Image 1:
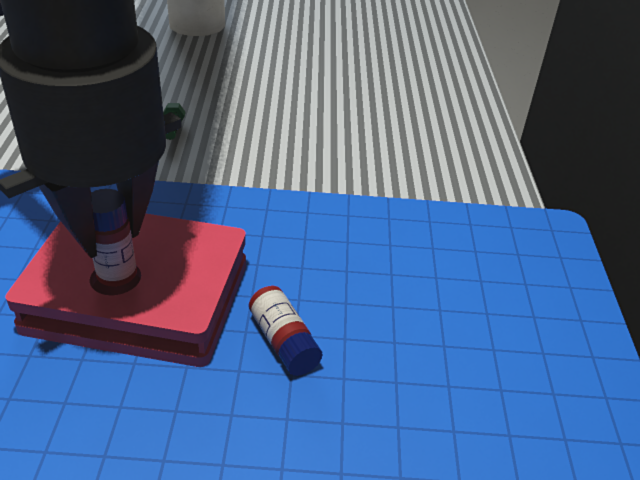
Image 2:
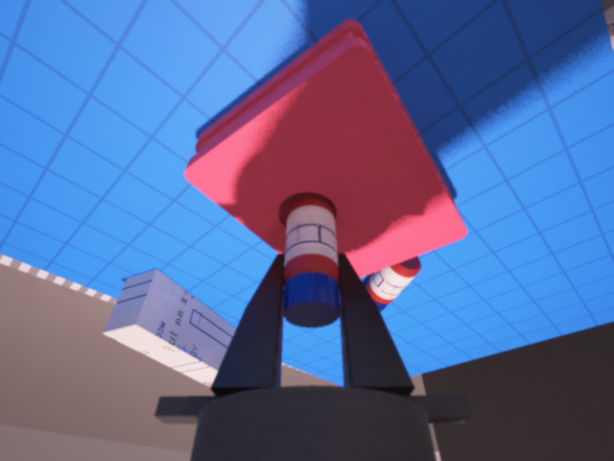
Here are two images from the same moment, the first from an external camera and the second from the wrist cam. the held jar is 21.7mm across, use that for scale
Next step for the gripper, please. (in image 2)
It's lined up and straight, so guide it straight in.
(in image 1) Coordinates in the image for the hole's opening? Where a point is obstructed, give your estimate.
x=115, y=277
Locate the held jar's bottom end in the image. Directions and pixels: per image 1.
x=117, y=275
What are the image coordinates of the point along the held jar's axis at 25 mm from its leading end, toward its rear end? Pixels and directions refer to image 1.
x=111, y=241
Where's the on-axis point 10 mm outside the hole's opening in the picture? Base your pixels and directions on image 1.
x=113, y=264
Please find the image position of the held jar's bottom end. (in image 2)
x=310, y=213
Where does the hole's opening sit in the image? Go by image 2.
x=307, y=214
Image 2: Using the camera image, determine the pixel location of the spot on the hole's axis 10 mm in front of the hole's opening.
x=307, y=230
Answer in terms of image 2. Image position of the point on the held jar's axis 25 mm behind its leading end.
x=311, y=255
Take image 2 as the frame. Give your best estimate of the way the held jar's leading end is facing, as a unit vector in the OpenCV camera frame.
[0.00, -0.74, 0.67]
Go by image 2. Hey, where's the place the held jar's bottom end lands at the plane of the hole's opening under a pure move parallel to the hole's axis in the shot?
x=310, y=213
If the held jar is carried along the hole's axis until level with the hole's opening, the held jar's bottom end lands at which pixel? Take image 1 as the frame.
x=117, y=275
